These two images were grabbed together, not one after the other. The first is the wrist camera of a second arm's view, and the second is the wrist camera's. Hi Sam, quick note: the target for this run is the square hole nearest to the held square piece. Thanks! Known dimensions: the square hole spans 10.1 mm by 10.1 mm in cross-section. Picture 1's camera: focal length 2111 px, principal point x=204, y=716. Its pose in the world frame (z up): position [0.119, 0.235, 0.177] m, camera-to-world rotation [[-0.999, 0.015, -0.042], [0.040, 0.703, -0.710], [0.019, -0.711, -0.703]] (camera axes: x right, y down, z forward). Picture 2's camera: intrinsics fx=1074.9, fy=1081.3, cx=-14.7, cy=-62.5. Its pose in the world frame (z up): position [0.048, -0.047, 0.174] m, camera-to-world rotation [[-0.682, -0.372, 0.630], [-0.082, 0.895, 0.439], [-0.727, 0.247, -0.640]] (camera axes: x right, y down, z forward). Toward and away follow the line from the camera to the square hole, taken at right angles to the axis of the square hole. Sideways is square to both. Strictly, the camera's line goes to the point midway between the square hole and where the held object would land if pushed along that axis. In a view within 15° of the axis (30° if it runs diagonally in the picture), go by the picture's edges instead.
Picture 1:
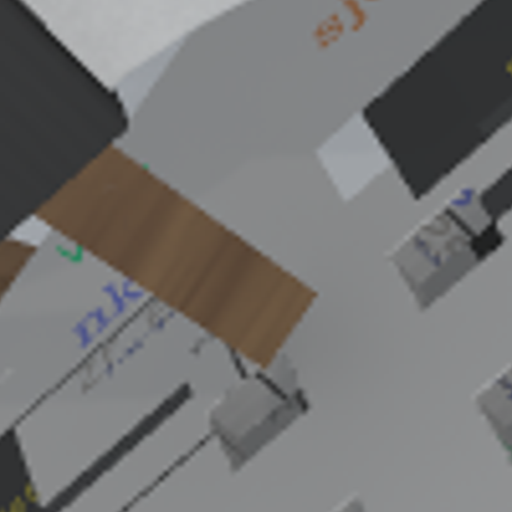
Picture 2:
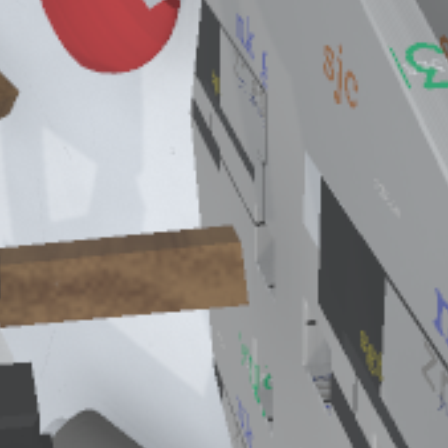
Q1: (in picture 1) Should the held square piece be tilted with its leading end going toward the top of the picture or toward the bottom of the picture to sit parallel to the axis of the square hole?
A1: down
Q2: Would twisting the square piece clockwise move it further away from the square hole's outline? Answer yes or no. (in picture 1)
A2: No
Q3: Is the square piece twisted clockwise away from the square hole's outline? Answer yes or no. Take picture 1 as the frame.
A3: No
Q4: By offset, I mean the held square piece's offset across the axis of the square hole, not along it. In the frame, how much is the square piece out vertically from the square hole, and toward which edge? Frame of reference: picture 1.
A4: 7.7 mm, toward the top edge
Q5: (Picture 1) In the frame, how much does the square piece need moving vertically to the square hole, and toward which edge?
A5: 7.7 mm, toward the bottom edge
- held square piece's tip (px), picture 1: x=268, y=315
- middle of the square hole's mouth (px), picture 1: x=256, y=409
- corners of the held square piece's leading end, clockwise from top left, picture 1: x=270, y=262, x=317, y=293, x=265, y=370, x=220, y=336
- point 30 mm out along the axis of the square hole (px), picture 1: x=56, y=238
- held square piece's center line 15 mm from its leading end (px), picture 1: x=165, y=244
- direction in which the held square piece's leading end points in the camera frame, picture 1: [0.66, 0.32, 0.68]
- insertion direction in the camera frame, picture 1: [0.62, 0.42, 0.66]
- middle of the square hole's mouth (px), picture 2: x=263, y=251
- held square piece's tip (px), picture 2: x=240, y=263
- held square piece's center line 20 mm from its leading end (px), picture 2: x=102, y=276
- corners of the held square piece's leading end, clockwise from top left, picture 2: x=232, y=224, x=241, y=242, x=248, y=305, x=239, y=284
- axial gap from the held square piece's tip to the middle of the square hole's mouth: 5.4 mm
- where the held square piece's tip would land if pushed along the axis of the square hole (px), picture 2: x=277, y=260
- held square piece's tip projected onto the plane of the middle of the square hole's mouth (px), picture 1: x=300, y=345
